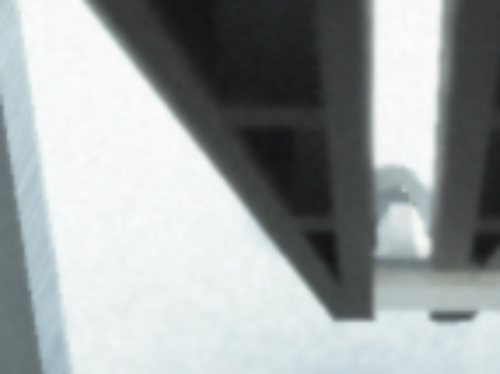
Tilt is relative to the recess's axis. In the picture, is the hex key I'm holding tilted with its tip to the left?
No
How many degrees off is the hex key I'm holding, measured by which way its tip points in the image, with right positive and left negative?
4°
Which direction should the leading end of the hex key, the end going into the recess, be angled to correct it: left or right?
left
